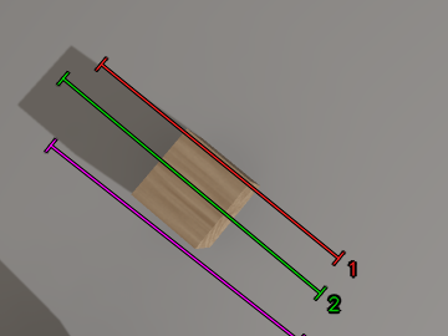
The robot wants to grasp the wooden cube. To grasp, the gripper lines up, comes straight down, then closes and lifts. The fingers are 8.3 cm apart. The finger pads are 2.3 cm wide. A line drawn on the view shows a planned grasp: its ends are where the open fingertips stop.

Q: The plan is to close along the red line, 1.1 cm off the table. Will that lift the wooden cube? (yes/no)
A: yes
